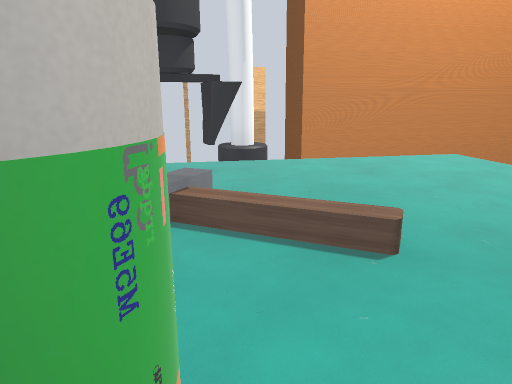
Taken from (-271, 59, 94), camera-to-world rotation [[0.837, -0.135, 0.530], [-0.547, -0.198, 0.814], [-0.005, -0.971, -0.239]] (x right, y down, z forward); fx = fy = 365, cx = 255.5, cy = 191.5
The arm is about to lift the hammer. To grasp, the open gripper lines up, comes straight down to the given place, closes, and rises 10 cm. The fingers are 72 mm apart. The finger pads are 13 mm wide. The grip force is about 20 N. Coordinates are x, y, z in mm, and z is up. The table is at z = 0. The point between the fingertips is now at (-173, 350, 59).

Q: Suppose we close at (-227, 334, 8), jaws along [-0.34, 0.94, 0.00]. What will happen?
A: It swings in the fingers, since they grip too far from its center of mass.
